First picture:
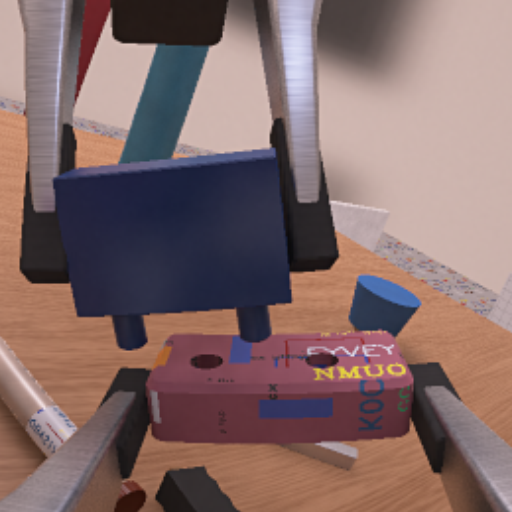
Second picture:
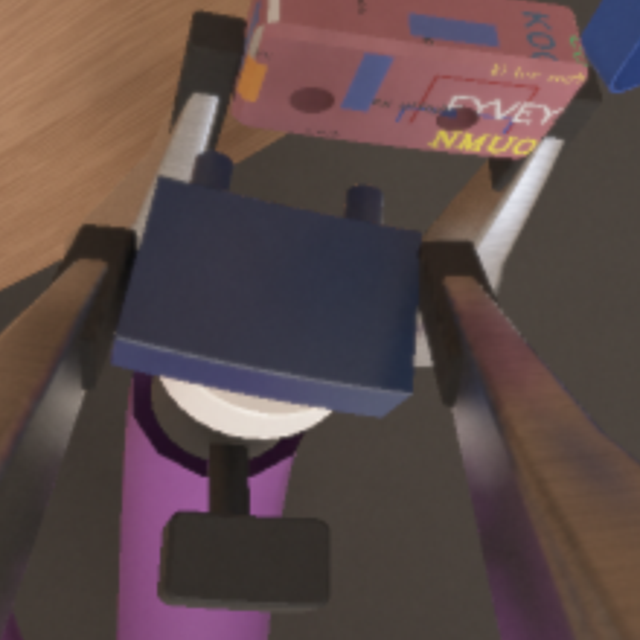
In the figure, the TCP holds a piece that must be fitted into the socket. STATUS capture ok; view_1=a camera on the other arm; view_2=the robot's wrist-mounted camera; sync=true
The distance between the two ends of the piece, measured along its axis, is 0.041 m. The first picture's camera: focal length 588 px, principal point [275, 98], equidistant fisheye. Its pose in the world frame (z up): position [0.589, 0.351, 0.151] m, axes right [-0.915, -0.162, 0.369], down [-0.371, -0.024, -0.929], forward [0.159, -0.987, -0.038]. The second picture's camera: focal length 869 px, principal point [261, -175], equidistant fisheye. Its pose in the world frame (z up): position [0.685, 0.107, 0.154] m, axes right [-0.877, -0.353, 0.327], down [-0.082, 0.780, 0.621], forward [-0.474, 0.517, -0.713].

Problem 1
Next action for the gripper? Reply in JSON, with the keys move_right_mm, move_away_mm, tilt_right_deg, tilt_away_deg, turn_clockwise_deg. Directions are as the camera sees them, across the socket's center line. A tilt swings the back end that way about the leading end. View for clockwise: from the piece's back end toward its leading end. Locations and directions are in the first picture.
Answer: {"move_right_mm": 16.2, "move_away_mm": 9.1, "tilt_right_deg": 6, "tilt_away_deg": -1, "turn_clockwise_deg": 0}

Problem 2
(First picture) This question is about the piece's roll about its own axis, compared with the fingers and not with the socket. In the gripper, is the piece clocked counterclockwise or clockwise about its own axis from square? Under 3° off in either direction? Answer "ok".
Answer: Clockwise
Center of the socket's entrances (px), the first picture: [264, 361]
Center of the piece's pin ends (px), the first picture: [193, 341]
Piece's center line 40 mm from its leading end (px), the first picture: [166, 167]
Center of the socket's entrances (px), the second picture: [386, 110]
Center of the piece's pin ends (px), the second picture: [290, 176]
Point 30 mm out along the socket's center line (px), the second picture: [392, 256]
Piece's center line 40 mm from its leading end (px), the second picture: [257, 379]
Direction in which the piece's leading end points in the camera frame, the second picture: [0.15, -0.57, 0.81]
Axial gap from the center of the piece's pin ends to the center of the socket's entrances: 10.4 mm
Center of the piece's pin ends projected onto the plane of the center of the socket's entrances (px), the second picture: [292, 130]
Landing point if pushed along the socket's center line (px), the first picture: [196, 381]
